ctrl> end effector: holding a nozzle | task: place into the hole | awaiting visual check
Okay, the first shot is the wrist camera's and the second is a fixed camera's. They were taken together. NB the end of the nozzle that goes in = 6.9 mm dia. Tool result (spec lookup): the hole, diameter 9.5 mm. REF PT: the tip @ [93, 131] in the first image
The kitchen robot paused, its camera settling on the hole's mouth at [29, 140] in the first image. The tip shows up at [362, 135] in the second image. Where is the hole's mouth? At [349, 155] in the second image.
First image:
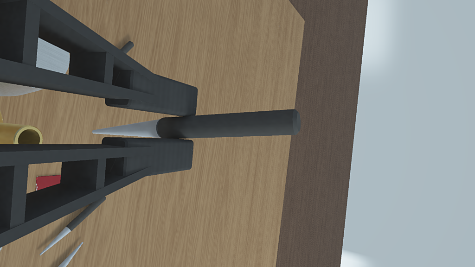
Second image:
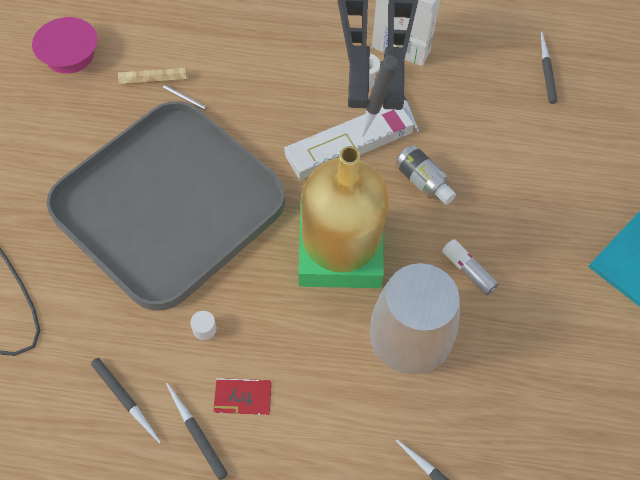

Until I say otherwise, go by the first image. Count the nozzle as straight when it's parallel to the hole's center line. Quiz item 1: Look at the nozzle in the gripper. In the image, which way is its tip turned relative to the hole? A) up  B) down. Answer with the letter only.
B

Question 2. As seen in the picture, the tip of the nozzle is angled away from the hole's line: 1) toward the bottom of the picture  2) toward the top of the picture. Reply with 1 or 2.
1

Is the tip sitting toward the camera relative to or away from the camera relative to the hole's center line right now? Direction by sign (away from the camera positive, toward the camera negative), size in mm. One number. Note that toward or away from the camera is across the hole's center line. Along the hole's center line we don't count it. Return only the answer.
2.5

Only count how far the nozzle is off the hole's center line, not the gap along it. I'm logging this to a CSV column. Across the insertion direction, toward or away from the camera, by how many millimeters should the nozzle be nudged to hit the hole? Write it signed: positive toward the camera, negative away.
2.5

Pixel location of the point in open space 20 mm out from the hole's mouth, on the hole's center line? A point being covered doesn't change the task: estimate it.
[62, 144]

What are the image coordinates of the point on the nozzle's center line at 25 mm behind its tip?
[144, 129]

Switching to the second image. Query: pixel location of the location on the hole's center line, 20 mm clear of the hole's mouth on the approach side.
[351, 140]

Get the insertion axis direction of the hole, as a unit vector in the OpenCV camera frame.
[-0.01, 0.33, 0.94]

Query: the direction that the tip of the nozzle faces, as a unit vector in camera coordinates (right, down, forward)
[-0.12, 0.32, 0.94]

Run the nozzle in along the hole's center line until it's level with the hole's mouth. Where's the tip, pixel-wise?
[359, 160]

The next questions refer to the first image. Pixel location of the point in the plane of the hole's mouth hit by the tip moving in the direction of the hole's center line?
[37, 126]

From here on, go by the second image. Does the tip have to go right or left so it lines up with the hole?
Left

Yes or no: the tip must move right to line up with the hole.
No
